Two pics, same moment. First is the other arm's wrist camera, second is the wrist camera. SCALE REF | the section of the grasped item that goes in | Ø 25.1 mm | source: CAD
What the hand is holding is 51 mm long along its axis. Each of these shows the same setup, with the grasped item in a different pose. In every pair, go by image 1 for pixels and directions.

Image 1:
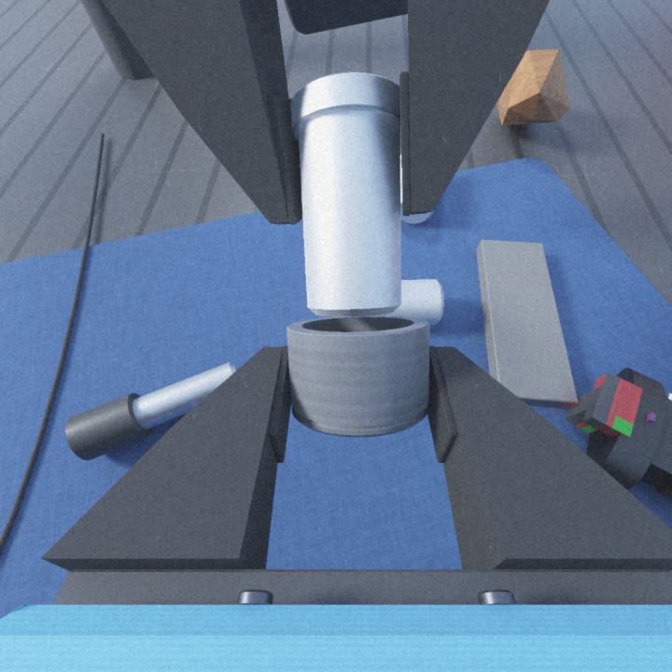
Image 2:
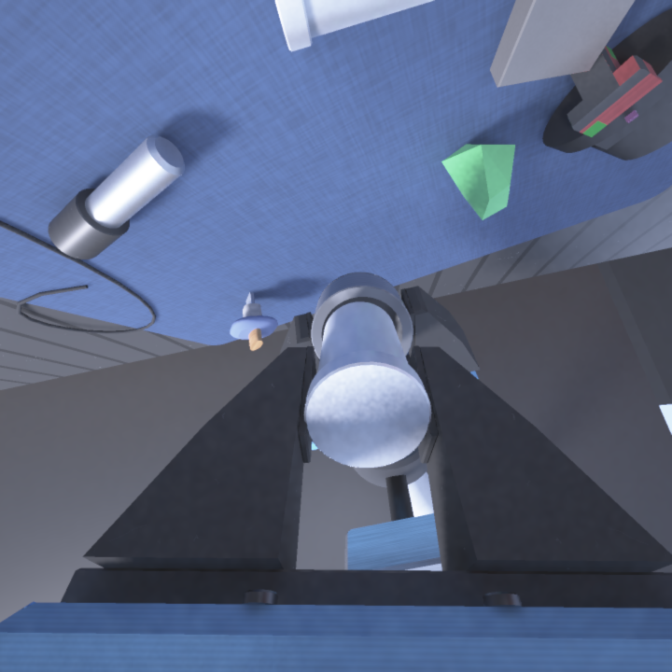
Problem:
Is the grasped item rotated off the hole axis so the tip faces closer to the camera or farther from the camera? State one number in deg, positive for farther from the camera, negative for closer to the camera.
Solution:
0

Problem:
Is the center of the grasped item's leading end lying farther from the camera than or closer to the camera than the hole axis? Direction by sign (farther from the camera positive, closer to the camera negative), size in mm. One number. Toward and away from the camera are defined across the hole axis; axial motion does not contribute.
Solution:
2.0

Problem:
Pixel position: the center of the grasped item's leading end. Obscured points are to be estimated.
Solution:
[354, 312]

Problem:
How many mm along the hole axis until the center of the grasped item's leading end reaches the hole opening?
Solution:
2.7 mm

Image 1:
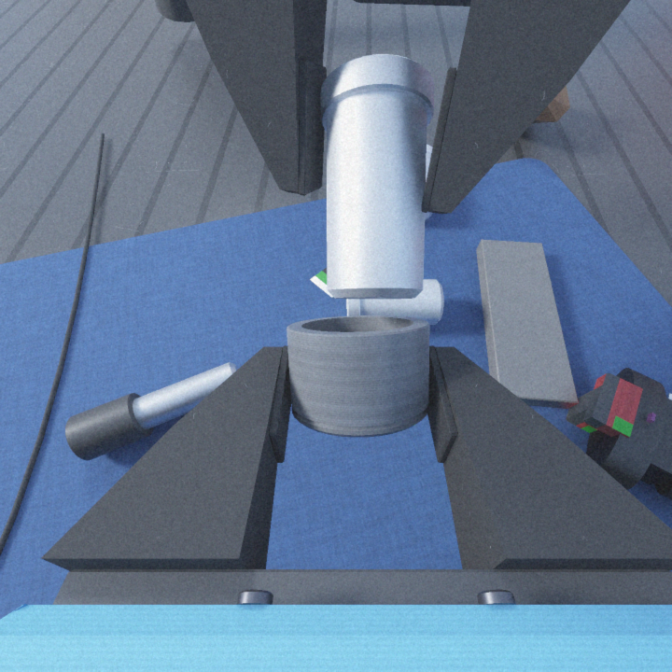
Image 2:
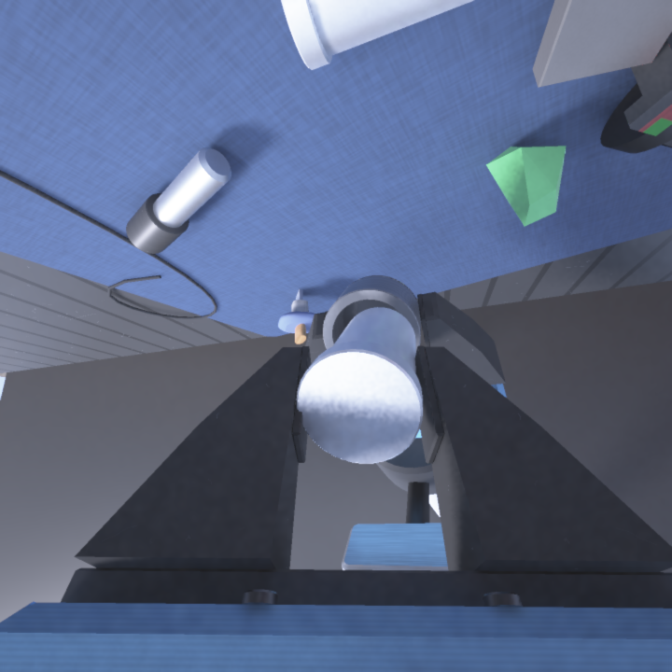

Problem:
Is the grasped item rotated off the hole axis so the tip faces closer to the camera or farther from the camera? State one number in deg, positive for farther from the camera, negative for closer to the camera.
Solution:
-5

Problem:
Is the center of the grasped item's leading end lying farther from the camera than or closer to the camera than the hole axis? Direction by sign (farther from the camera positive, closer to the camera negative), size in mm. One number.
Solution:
1.0

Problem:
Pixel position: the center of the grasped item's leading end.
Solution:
[374, 298]

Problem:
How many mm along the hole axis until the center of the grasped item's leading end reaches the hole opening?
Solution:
6.4 mm

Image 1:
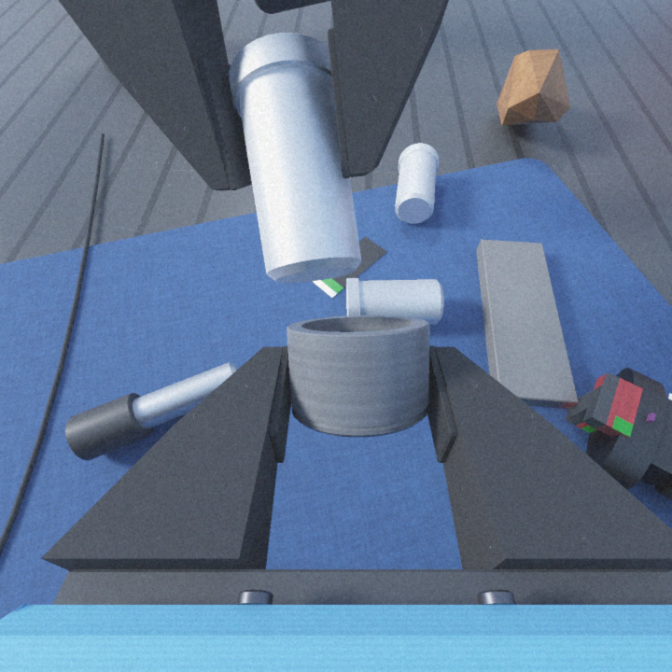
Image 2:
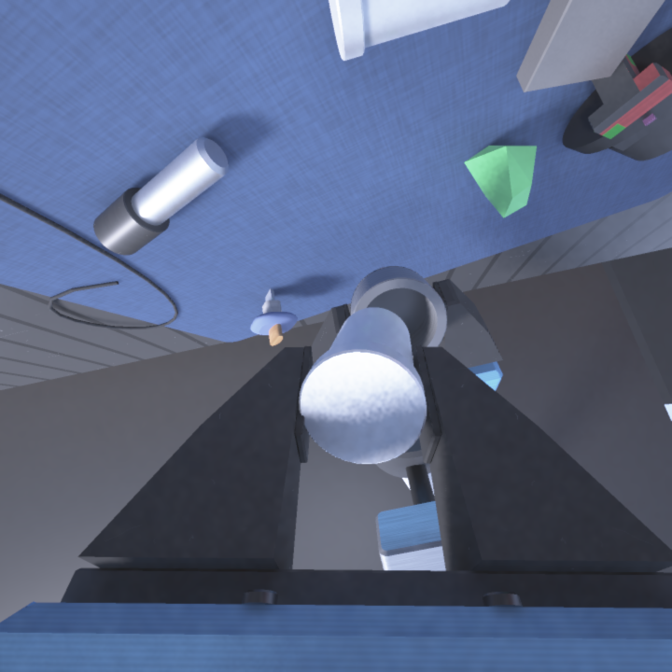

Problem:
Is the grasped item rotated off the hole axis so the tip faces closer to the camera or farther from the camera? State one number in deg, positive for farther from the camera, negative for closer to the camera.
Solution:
-7

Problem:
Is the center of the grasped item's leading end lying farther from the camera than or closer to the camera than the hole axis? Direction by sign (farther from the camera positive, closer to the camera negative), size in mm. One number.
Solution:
1.7

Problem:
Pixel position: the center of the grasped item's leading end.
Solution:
[315, 275]

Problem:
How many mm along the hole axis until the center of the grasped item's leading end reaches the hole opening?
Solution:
12.8 mm

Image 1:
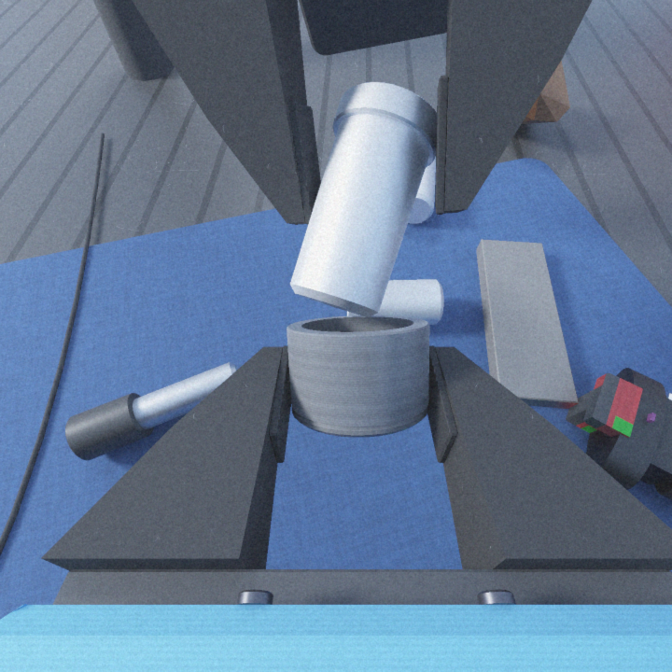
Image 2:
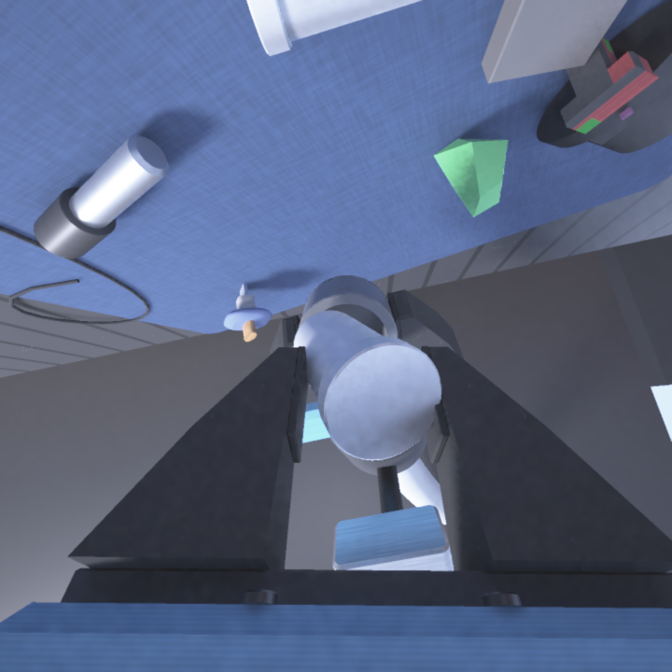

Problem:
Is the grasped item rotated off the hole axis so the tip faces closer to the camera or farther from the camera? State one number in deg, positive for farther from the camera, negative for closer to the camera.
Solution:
-7

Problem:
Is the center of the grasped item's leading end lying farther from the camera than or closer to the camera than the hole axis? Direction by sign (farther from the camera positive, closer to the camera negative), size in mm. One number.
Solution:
3.0

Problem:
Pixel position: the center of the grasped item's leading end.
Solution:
[332, 305]

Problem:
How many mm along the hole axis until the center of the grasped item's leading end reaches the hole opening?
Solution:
4.7 mm

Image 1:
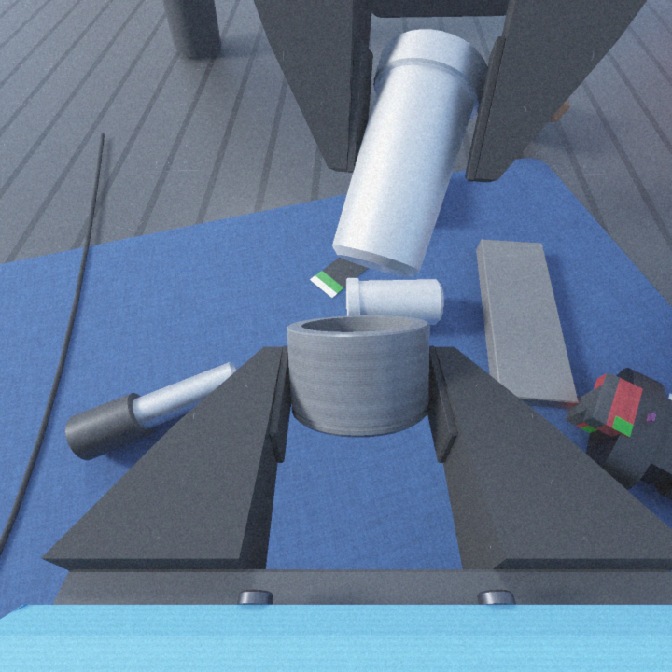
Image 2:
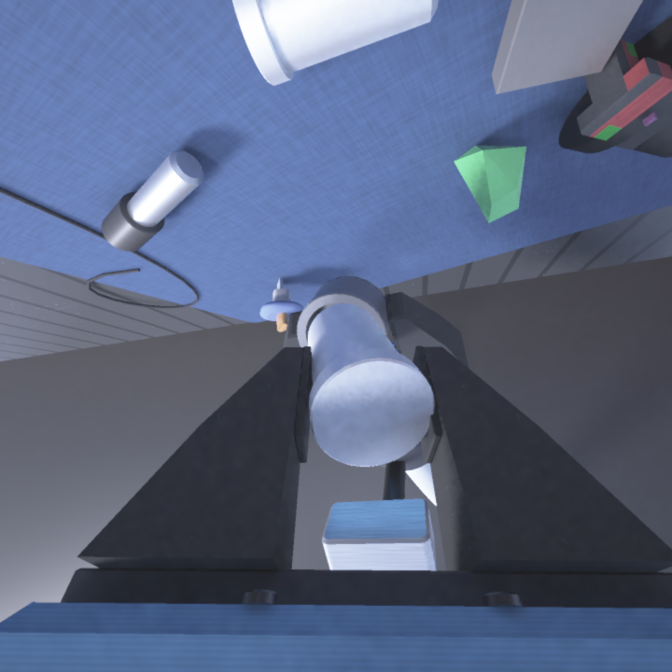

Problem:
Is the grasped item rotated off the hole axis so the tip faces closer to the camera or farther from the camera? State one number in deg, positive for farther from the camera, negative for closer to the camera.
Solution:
-3

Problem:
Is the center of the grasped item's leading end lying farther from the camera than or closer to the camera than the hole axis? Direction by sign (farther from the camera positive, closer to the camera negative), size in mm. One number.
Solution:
7.3

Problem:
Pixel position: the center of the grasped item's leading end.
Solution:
[373, 266]

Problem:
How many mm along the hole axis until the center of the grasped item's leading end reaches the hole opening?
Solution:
14.9 mm

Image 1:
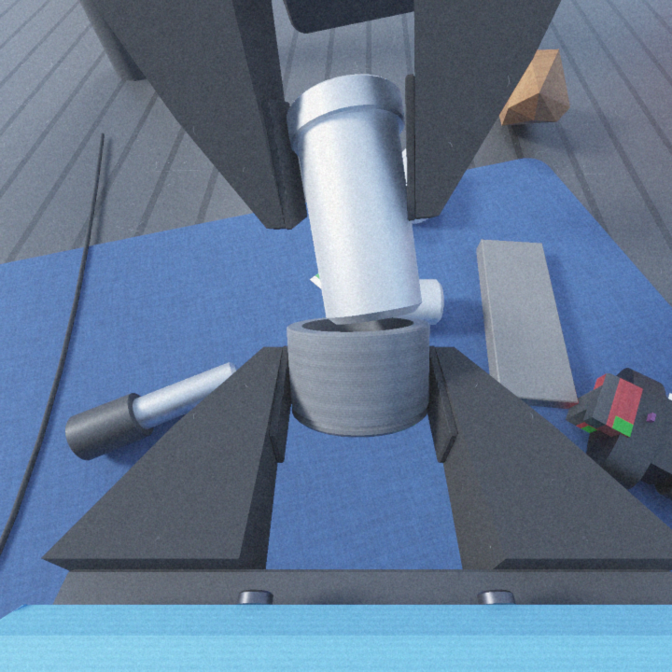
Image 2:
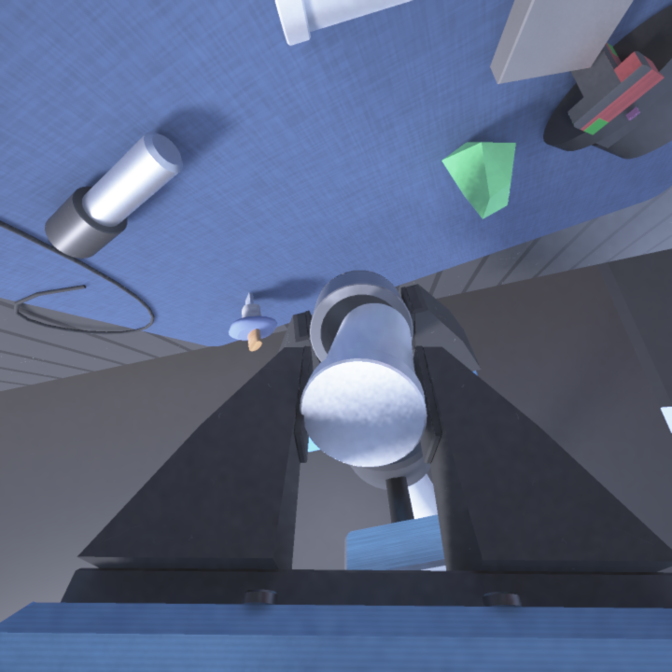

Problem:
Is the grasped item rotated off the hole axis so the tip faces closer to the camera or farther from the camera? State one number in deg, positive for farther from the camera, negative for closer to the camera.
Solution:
-2

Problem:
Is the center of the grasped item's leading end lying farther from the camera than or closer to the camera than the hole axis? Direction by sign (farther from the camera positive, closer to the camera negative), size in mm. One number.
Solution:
-0.7

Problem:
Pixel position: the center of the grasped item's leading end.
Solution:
[374, 317]

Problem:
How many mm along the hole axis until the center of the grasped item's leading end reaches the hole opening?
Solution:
1.6 mm
